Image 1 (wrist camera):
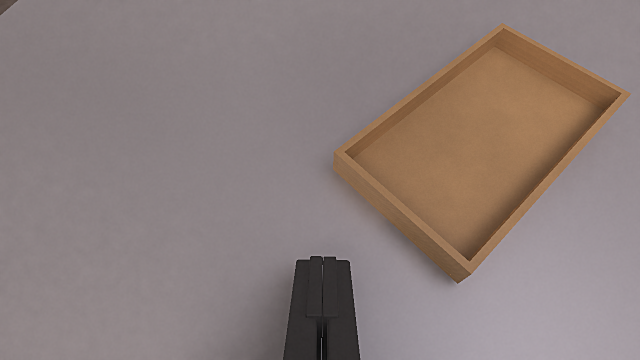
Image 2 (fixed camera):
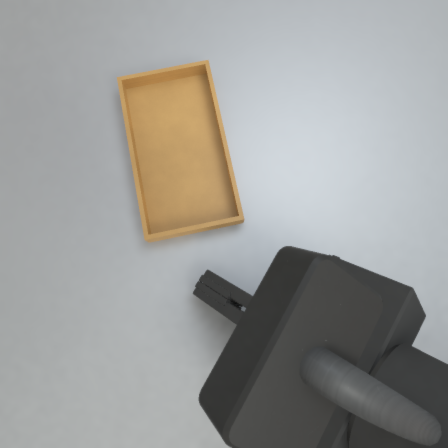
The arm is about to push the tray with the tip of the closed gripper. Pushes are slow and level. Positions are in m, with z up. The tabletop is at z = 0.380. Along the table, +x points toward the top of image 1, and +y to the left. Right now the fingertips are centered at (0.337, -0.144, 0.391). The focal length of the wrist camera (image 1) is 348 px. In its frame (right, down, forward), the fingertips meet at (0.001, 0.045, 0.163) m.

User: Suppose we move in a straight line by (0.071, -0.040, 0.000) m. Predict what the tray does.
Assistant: It slides, and turns clockwise by about 10° (seen from above).
